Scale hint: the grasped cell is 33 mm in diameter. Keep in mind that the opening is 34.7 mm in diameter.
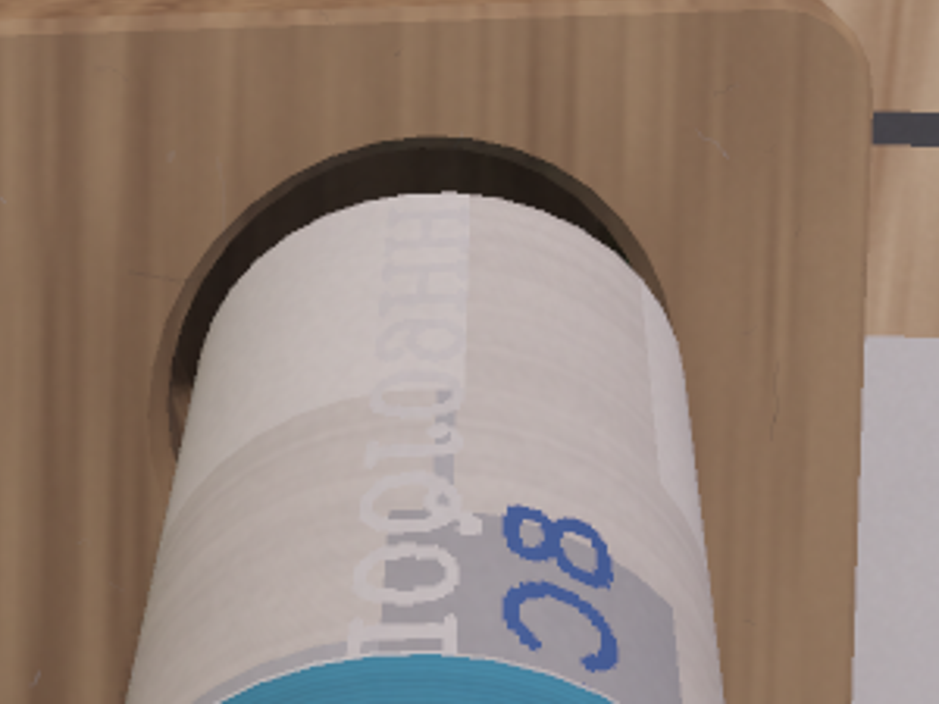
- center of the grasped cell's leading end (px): (441, 395)
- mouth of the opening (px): (418, 395)
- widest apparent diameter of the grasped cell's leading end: 485 px
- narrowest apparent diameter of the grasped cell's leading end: 395 px
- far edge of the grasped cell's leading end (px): (500, 581)
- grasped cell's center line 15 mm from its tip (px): (433, 572)
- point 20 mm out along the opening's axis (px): (459, 559)
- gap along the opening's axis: 4.7 mm
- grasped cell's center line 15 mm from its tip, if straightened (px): (475, 517)
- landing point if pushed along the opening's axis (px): (432, 363)
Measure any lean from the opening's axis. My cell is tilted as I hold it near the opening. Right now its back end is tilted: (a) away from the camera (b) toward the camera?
a
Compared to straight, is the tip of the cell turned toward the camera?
Yes
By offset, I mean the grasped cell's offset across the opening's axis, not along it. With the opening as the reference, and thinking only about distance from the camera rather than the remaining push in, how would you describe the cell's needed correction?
Further from the camera
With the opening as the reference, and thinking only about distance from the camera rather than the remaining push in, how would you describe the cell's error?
Closer to the camera than the target
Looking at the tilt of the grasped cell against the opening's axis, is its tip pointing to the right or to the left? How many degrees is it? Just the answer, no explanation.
12° right
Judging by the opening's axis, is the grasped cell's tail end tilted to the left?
yes
